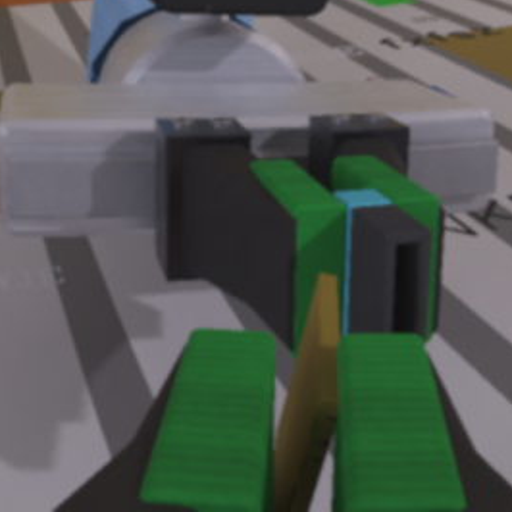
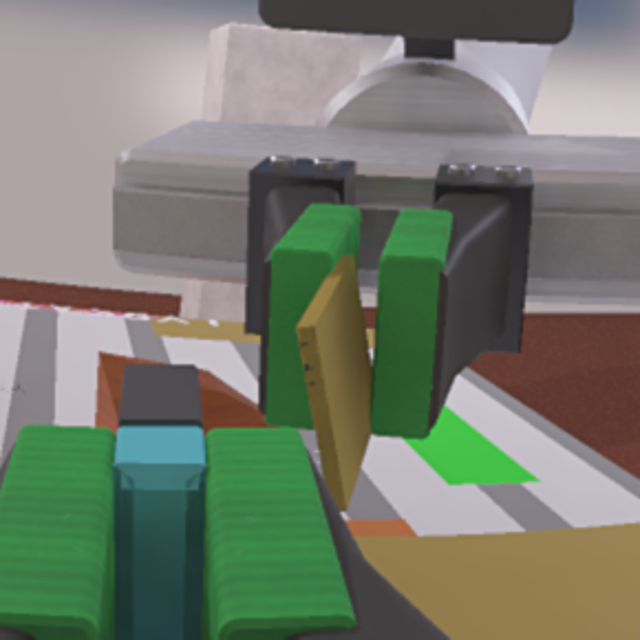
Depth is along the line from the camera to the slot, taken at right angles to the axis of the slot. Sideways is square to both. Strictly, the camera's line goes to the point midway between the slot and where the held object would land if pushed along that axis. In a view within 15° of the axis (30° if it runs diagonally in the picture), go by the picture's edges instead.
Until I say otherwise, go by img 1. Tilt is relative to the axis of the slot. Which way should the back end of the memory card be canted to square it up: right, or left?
It should be canted right.

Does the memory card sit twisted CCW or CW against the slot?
It sits twisted 12° CW.

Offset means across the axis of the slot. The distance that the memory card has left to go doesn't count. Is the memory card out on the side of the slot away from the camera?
No

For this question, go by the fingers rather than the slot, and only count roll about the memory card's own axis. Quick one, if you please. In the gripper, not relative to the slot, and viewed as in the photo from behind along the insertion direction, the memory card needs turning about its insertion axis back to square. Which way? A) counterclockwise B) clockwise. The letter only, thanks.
A

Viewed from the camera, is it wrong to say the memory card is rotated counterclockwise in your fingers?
Yes

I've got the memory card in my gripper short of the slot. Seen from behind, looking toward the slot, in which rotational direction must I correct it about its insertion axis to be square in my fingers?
Counter-clockwise

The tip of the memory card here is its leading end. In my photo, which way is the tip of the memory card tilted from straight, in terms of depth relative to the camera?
Away from the camera

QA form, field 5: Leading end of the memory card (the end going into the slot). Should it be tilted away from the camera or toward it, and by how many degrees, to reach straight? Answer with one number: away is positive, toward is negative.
-11°

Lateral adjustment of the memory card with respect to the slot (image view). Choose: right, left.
Right

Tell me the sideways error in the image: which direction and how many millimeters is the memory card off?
Left, 13.0 mm

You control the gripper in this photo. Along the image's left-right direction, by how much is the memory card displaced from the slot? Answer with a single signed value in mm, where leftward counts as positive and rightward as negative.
+13.0 mm
